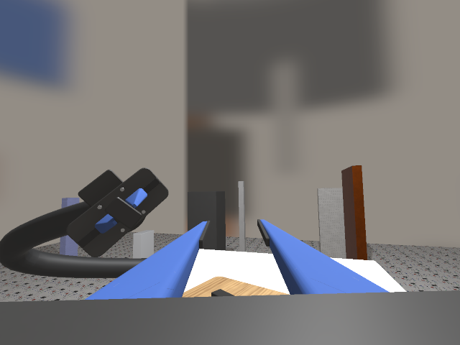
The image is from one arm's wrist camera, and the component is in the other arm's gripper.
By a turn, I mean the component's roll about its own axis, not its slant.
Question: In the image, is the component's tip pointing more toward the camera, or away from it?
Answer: toward
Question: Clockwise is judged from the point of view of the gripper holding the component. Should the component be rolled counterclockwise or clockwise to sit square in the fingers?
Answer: counterclockwise
